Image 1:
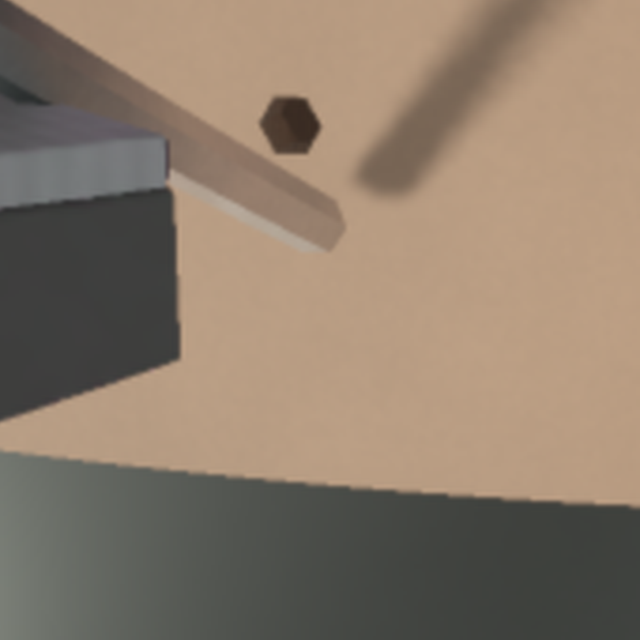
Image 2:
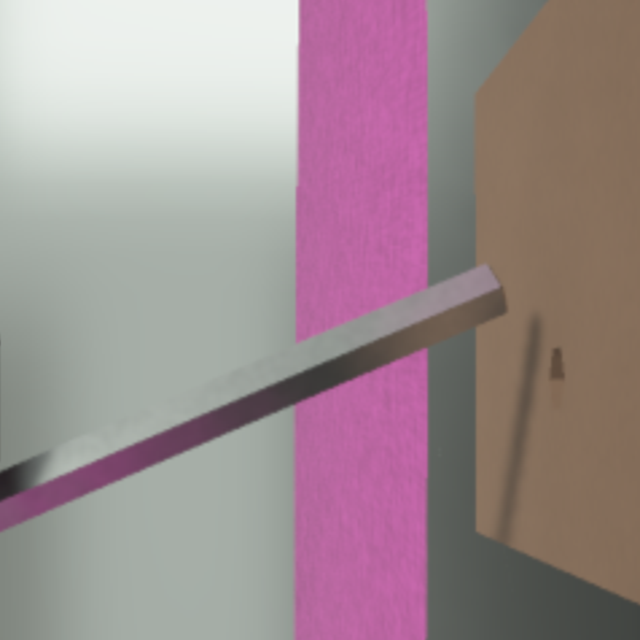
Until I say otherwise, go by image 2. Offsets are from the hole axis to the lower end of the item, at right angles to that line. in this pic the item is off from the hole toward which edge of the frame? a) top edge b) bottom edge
a

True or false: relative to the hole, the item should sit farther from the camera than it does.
False

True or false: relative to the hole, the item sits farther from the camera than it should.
True

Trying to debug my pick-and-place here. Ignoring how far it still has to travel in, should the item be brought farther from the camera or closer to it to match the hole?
Closer

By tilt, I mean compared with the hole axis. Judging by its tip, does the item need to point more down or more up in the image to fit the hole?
down

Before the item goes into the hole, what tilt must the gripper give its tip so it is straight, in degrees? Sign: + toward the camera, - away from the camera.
+6°

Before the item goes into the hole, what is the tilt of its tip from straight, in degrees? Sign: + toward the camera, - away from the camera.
-6°
